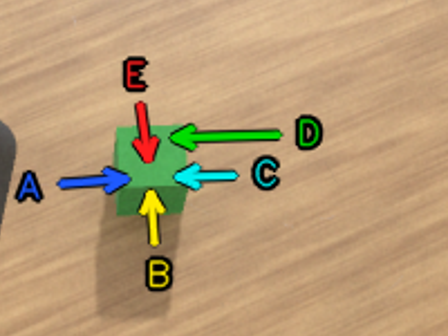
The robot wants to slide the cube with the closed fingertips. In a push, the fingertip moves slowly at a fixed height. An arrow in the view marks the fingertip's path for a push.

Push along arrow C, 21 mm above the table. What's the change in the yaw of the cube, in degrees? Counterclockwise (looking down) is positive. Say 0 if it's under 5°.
-29
